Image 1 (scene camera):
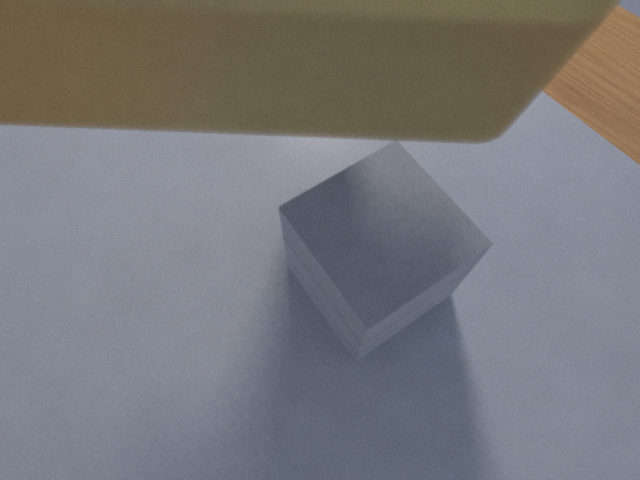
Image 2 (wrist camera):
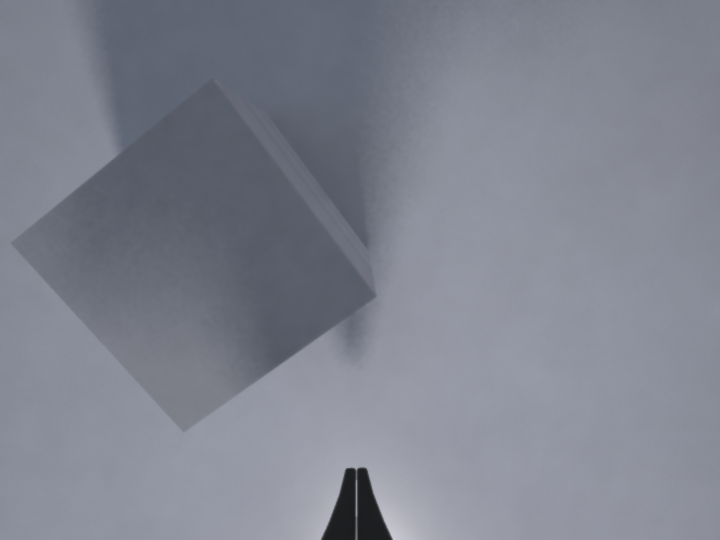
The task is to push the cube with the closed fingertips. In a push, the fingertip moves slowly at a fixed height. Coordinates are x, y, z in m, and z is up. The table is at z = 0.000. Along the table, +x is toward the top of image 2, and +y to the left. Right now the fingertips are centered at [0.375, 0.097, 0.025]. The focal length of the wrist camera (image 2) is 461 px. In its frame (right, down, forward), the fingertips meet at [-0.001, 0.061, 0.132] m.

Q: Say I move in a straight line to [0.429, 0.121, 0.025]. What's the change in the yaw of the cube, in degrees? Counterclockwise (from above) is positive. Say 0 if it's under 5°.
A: 0

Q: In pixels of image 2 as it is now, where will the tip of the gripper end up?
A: [262, 301]

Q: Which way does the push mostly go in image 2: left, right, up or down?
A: up

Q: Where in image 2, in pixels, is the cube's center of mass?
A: [230, 248]

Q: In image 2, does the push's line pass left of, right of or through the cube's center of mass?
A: Through it

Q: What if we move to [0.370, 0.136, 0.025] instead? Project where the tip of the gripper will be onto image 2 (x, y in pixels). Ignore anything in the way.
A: [219, 498]

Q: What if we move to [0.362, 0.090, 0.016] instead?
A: [378, 499]

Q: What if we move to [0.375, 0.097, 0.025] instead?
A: [356, 483]

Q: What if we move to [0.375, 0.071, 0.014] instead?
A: [437, 459]

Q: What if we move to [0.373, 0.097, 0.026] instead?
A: [356, 491]

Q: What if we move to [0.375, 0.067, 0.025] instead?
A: [459, 482]
